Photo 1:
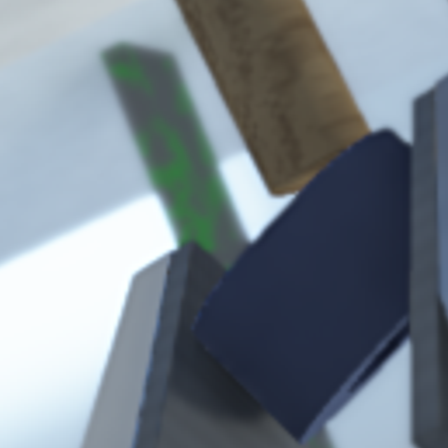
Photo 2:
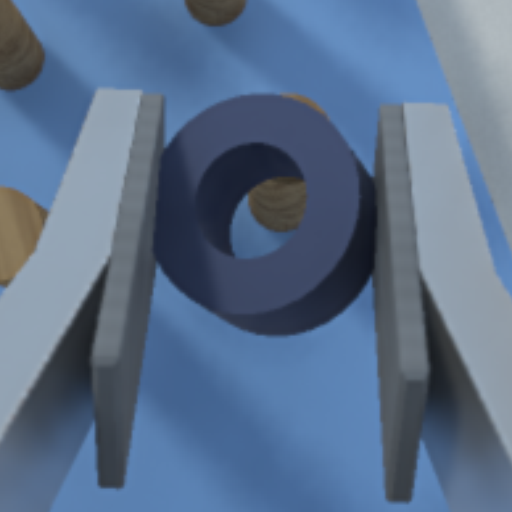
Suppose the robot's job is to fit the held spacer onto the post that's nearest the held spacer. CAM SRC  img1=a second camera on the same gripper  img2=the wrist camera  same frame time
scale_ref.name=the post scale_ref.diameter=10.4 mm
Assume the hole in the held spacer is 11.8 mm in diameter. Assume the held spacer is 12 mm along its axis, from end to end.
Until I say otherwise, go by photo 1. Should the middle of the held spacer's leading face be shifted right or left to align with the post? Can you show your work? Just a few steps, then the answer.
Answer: Leading end at (293, 229), post at (323, 169)
Gap along the axis ≈ 5.0 mm
Pushed straight on, it lands at (266, 173)
Its miss has a component of 53.2 px left
Scale that way ≈ 12.08 px/mm
Offset = 53.2 / 12.08 = 4.4 mm
=> right
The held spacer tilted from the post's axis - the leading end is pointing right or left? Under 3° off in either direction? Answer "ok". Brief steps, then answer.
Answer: Leading end at (293, 229)
10 mm back along its center line: (384, 318)
If it were straight, that would be at (350, 345)
The difference has a component of 42.5 px right
At about 12.96 px/mm, that's 42.5 / 12.96 = 3.3 mm
Its back end leans asin(3.3 / 10) = 19° that way, so its leading end points left
=> left
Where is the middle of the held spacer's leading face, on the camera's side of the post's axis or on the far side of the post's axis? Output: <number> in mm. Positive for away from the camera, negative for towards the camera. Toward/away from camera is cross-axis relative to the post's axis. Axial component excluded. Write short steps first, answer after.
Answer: Leading end at (293, 229), post at (323, 169)
Gap along the axis ≈ 5.0 mm
Pushed straight on, it lands at (266, 173)
Its miss has a component of 22.3 px towards the camera
Scale that way ≈ 2.27 px/mm
Offset = 22.3 / 2.27 = 9.8 mm
=> -9.8
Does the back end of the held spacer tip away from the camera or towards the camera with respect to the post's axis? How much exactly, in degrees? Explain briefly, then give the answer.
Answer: If it were straight, the held spacer would be seen about 81° from end-on
It's seen about 81° from end-on
Its back end leans 81 - 81 = 0°
=> 0°
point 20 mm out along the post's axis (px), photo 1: (431, 384)
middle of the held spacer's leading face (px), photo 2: (282, 229)
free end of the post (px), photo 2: (288, 138)
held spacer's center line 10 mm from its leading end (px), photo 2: (255, 204)
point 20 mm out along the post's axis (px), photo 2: (292, 104)
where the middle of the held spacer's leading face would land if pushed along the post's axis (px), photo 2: (281, 234)
